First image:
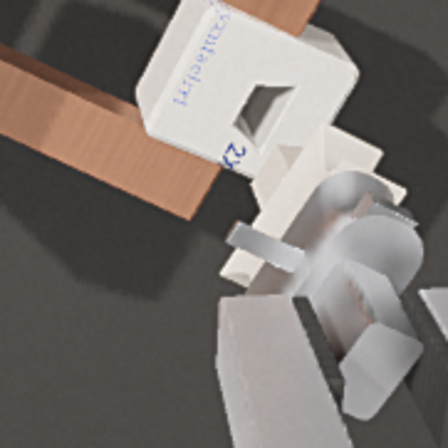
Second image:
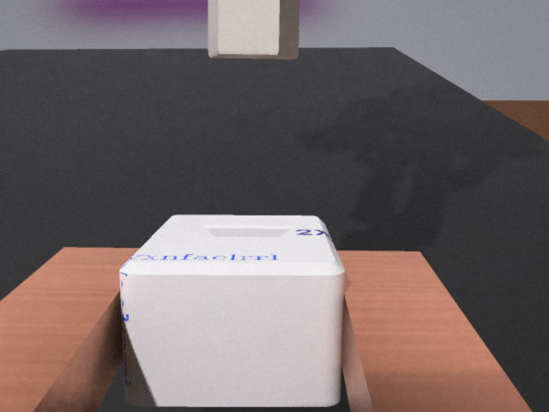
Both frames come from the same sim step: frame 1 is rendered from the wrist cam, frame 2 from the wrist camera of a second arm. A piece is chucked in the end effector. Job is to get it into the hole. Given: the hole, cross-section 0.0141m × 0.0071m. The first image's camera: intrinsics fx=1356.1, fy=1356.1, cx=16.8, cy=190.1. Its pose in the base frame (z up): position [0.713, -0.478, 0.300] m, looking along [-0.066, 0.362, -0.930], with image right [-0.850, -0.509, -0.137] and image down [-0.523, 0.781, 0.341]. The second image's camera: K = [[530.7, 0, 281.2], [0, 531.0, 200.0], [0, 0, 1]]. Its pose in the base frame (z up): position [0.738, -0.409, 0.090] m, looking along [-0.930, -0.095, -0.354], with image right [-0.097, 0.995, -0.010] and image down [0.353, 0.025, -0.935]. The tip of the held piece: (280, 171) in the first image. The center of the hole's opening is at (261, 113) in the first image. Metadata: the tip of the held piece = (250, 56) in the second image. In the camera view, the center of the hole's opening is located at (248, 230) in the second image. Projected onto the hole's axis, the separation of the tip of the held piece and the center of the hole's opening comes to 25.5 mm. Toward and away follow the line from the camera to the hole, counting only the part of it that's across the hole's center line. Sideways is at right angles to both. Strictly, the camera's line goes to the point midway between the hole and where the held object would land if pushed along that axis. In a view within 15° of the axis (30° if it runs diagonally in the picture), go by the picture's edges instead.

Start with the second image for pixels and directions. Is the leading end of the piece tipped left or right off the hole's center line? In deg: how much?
Left, 1°
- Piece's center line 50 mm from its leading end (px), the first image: (352, 331)
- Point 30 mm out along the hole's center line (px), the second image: (247, 25)
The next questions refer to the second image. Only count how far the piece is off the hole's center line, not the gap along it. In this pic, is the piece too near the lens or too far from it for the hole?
Too near
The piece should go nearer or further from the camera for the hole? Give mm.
Further, 2 mm.
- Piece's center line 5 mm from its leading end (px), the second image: (251, 19)
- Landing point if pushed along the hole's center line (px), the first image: (251, 112)
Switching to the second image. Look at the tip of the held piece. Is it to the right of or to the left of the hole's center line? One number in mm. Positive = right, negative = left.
0
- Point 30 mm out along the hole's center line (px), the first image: (296, 184)
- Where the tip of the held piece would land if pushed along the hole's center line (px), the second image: (251, 233)
